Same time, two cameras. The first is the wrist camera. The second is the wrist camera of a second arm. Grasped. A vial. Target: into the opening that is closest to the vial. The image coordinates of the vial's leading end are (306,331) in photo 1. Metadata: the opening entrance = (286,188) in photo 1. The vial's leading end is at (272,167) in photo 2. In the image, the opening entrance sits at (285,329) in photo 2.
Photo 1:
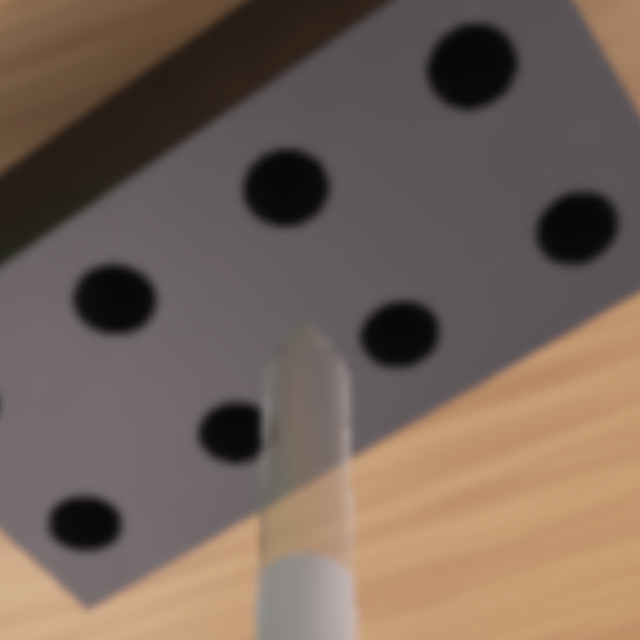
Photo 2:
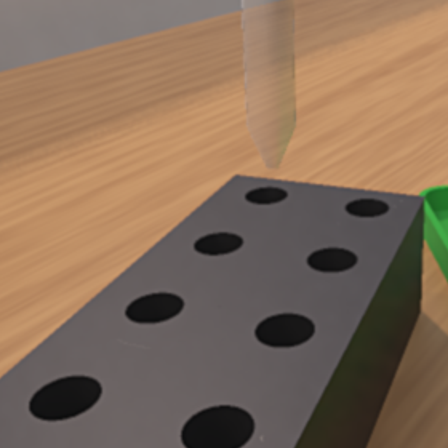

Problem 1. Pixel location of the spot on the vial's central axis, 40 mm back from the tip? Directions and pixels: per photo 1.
(305,577)
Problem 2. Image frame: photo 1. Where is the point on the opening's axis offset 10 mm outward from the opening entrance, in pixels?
(290,221)
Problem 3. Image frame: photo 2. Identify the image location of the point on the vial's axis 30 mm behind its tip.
(267,6)
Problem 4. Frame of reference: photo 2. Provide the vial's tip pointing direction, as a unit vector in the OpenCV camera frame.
[-0.01, 0.95, 0.32]
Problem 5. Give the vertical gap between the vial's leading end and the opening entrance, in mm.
37 mm
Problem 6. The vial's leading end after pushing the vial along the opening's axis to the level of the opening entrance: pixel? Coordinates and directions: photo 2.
(282,328)
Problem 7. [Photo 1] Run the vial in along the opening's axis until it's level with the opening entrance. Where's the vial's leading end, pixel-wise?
(286,193)
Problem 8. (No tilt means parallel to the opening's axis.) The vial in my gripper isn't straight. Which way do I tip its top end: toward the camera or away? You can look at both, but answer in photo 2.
Toward the camera.
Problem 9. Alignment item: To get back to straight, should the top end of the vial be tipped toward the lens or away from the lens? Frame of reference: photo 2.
The top end should be tipped 6° toward the lens.
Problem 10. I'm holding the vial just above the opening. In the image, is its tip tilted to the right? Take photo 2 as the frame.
No
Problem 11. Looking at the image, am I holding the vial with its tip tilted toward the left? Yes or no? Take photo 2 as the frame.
Yes
